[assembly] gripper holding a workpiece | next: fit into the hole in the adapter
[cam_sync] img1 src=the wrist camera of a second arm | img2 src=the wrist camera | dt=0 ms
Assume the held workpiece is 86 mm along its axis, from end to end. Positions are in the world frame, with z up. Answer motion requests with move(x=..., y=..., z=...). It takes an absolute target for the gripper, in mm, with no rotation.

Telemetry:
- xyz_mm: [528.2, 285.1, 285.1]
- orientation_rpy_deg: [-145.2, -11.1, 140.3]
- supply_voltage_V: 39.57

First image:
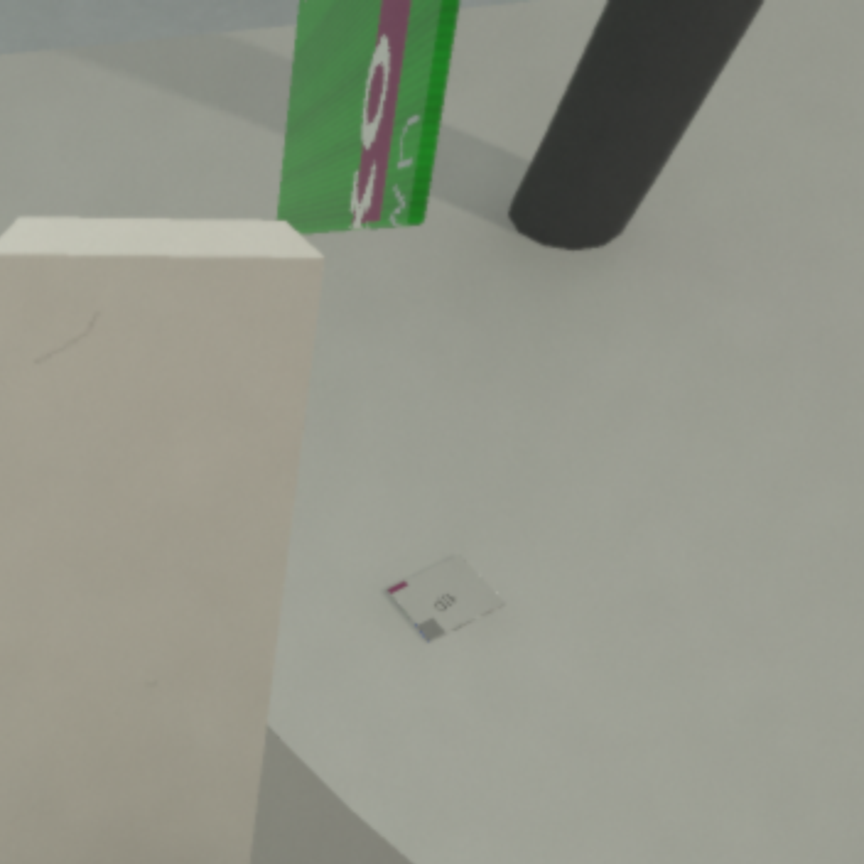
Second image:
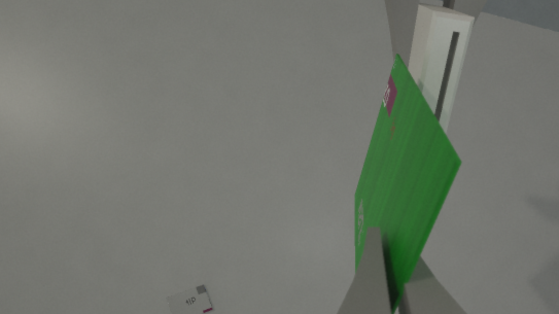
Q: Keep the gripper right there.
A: move(x=528.2, y=285.1, z=285.1)
